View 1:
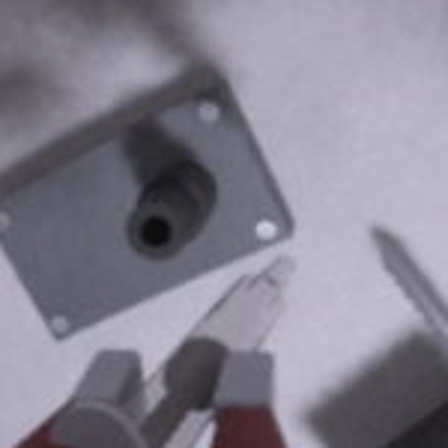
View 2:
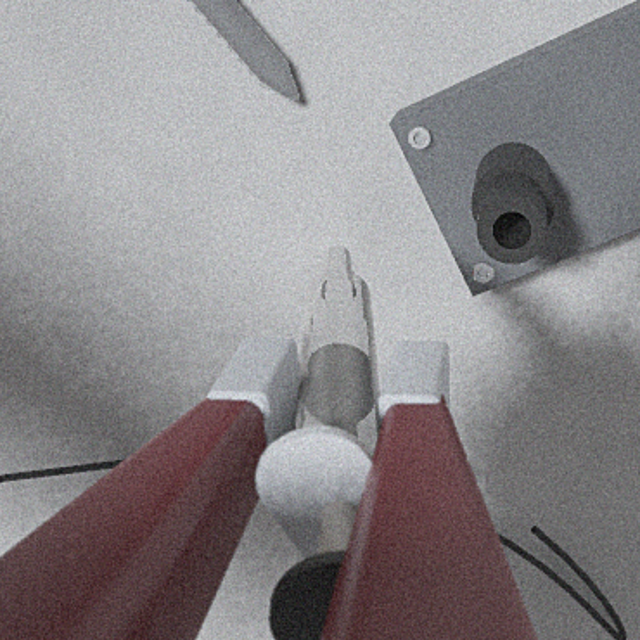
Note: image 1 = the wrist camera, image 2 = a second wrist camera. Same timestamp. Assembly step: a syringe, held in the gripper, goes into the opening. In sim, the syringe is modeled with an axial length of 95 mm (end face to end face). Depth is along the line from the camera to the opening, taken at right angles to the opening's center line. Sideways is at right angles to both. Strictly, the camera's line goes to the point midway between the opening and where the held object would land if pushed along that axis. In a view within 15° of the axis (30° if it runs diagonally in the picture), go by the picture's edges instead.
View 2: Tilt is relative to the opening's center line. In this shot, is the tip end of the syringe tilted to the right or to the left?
It's tilted to the left.

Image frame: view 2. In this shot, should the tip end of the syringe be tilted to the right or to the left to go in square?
It should be tilted to the right.

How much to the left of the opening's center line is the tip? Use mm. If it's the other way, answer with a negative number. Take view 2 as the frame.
30

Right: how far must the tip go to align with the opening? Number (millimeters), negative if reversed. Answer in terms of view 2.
30
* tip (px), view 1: (285, 265)
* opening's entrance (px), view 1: (155, 231)
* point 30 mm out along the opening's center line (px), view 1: (122, 275)
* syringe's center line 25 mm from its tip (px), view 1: (249, 310)
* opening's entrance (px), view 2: (512, 230)
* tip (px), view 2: (338, 257)
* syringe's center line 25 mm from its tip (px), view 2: (338, 310)
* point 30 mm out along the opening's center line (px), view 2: (510, 284)
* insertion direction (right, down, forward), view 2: [0.01, -0.50, 0.87]
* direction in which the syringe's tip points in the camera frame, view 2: [-0.17, -0.49, 0.85]
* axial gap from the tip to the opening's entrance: 21 mm
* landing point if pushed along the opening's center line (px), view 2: (357, 222)
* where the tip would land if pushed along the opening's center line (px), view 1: (291, 236)
